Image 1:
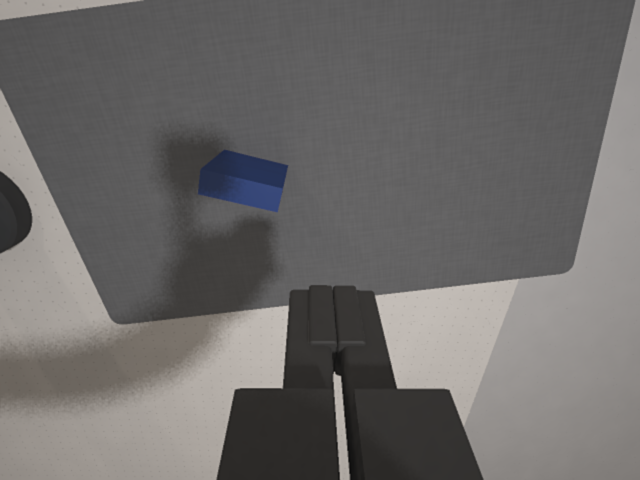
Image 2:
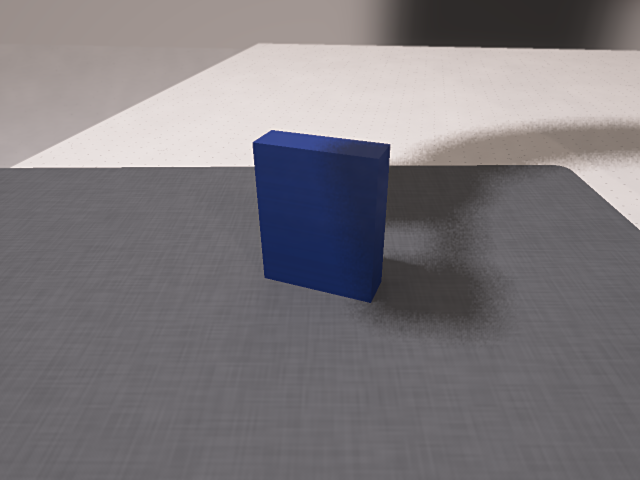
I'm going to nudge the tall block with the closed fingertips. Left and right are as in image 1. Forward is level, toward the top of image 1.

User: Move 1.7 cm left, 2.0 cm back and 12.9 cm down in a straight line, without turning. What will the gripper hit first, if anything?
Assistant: Nothing
